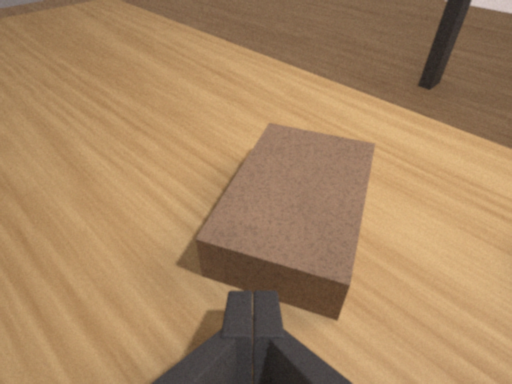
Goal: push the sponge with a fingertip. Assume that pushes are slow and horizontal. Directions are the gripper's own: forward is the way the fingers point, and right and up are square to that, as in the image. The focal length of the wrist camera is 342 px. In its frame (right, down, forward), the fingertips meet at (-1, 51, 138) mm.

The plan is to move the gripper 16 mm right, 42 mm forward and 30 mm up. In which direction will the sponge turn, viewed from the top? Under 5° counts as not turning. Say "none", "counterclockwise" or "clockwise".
none

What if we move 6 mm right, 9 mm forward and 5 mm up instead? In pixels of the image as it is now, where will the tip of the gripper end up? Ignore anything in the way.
(267, 297)

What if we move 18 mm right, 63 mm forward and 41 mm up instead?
(285, 196)
